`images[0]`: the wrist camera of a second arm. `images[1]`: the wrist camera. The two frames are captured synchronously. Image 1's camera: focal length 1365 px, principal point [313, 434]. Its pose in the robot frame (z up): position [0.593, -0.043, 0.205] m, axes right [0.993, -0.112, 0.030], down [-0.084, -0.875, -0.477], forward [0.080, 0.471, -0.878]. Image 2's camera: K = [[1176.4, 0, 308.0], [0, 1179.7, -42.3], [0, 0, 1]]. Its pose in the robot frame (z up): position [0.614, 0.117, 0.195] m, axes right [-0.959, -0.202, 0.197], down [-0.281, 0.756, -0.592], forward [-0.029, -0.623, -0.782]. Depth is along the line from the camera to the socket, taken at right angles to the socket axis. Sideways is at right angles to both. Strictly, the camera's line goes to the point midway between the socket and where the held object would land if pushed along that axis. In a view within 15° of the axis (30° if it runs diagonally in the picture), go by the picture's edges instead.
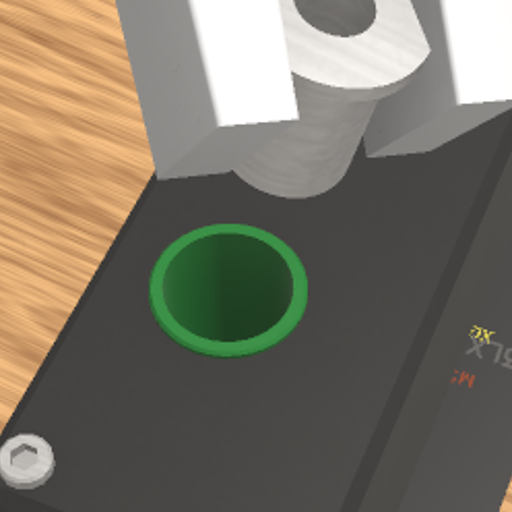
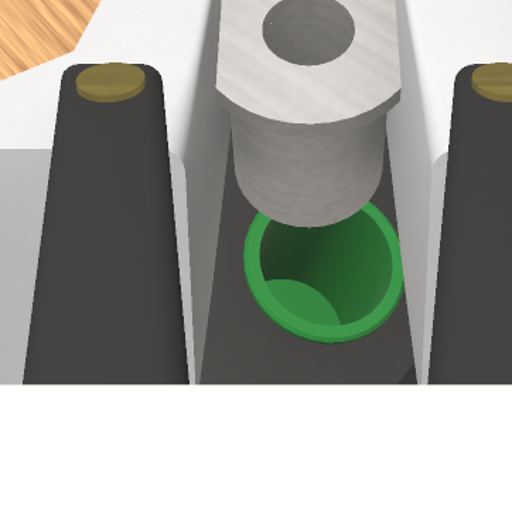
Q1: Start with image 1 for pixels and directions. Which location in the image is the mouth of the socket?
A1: [228, 286]
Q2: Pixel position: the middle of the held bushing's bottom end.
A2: [284, 140]
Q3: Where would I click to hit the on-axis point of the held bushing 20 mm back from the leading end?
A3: [330, 14]
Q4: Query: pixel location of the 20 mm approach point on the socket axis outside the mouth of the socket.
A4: [223, 184]
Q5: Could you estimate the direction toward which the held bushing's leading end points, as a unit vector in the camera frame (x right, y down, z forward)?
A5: [-0.25, 0.43, 0.87]
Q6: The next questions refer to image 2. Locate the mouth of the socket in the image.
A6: [326, 258]
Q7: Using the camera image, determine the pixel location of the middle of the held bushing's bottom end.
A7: [308, 161]
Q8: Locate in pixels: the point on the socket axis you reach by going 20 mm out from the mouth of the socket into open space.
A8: [365, 185]
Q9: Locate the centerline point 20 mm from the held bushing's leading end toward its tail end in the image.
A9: [308, 39]
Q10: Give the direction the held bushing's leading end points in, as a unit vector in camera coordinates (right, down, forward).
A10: [0.00, 0.68, 0.73]
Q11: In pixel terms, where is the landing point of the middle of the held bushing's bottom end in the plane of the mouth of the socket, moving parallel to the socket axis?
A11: [268, 255]
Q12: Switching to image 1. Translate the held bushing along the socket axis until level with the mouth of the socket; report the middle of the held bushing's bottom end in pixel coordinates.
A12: [281, 270]
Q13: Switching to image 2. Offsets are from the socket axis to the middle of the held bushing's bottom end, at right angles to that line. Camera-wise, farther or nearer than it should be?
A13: Nearer
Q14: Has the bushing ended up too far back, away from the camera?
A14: No
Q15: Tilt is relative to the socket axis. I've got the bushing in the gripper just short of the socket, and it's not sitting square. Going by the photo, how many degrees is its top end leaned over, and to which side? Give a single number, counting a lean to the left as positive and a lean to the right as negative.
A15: 12.7°
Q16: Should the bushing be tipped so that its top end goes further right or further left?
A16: right
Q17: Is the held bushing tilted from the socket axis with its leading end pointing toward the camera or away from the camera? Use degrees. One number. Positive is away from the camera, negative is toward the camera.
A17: -0.8
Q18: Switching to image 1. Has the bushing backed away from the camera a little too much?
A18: Yes
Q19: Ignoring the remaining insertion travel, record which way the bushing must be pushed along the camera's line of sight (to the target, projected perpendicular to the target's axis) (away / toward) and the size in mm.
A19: Toward, 2 mm
